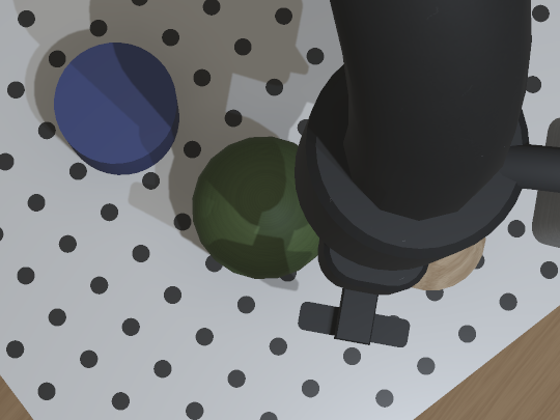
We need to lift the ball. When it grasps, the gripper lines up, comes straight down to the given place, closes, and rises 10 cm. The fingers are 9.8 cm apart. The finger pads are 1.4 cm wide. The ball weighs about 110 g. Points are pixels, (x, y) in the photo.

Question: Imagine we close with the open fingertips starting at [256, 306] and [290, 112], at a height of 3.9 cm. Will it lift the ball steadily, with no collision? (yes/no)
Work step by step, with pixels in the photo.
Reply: Way in: clear.
The fingers overlap it by 3.1 cm from their tips.
Width at the pads: 7.0 cm
Once gripped, the pads press on it about 10° from head-on.
Weight: about 110 g
Center of mass: [263, 207], 0.5 cm horizontally from the middle of where it's gripped
The pads can hold that.
Answer: yes
